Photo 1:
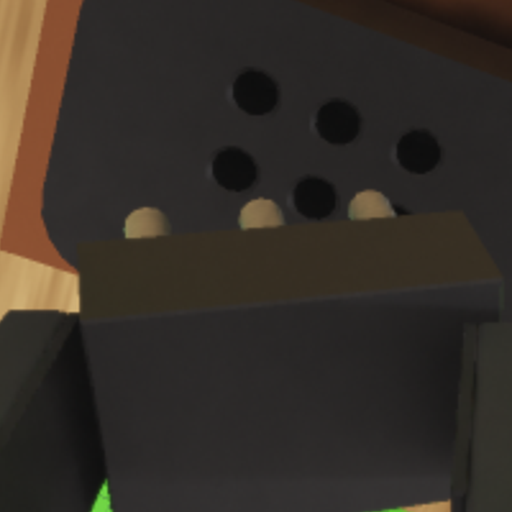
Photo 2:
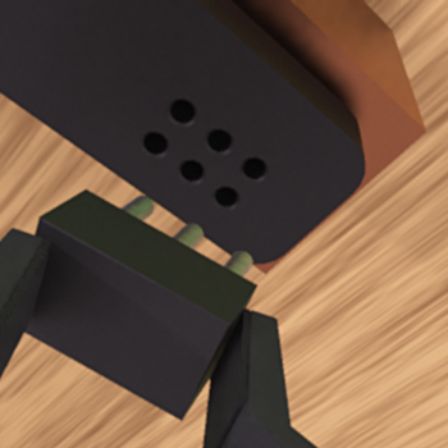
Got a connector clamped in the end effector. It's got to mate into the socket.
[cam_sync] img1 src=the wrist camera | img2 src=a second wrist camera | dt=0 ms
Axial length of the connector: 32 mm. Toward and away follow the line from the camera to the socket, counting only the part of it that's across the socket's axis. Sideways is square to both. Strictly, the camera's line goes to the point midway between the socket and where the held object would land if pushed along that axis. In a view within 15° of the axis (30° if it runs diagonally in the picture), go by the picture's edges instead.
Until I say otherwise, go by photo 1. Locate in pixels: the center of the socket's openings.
(325, 163)

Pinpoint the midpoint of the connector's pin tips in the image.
(264, 267)

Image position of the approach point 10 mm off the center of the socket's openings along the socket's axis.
(313, 185)

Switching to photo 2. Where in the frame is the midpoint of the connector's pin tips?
(183, 255)

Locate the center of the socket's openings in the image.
(205, 157)

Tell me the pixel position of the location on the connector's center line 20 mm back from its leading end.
(142, 296)

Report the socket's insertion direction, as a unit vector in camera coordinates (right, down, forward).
[0.01, -0.65, 0.76]

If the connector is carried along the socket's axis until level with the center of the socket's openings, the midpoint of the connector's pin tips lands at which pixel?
(204, 160)

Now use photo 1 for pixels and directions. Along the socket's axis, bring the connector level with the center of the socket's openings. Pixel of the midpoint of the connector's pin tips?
(324, 156)

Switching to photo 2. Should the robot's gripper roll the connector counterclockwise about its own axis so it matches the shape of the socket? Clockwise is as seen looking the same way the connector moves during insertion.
no

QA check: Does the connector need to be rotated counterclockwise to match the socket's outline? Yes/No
No

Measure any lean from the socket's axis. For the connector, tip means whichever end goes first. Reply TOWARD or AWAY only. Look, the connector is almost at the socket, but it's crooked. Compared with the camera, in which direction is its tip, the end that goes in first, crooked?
AWAY

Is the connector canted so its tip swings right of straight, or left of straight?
Right

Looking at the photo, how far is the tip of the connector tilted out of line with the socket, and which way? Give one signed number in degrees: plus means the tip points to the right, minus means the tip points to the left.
17°

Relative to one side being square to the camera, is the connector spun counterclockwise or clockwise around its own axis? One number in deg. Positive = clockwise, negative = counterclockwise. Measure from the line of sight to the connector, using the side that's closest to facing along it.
-18

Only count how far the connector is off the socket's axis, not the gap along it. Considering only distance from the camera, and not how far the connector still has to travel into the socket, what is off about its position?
It is too far from the camera
